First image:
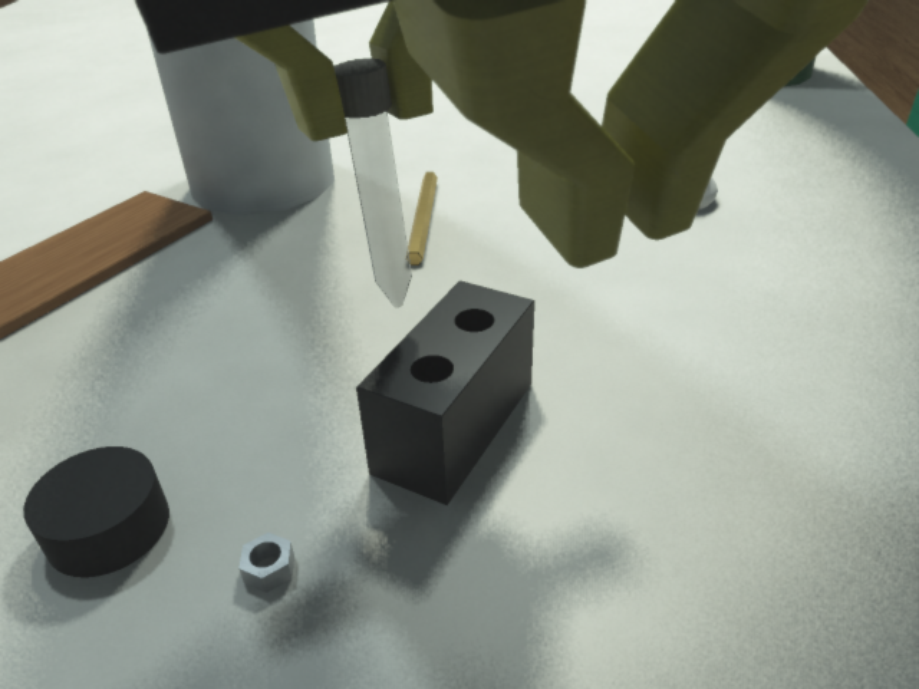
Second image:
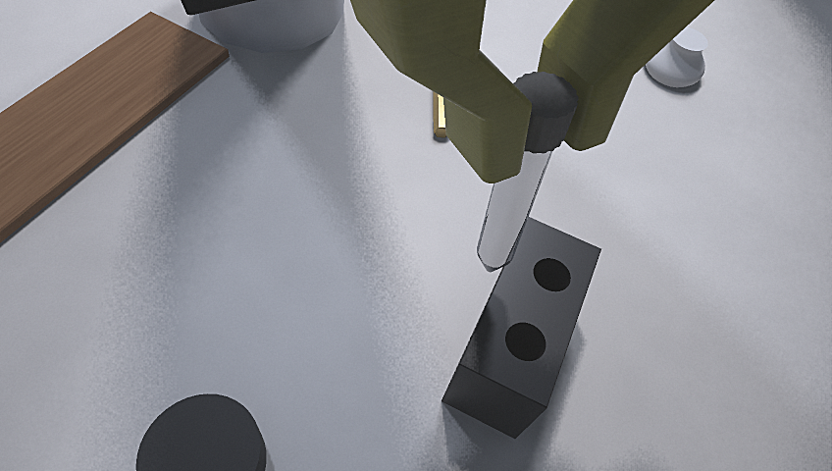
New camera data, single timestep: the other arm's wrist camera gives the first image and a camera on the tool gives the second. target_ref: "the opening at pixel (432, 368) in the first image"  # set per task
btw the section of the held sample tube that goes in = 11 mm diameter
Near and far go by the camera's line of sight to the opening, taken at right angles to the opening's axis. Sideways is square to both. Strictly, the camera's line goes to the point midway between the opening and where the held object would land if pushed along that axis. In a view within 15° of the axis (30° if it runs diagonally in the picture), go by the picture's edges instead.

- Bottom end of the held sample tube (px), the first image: (398, 305)
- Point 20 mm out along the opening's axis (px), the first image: (428, 311)
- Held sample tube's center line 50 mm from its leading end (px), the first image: (371, 147)
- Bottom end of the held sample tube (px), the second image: (489, 268)
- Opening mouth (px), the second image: (525, 341)
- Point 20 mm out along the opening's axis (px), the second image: (545, 312)
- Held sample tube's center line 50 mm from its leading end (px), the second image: (523, 161)
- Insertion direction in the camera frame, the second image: [-0.11, 0.55, 0.83]
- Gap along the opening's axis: 8.2 mm
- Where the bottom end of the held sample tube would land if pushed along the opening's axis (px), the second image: (484, 281)
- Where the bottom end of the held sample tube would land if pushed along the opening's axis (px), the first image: (400, 327)

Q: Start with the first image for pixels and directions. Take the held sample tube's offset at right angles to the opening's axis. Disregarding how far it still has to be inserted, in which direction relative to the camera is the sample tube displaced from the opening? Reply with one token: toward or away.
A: away

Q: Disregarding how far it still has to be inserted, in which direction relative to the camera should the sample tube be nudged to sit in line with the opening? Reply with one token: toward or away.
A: toward
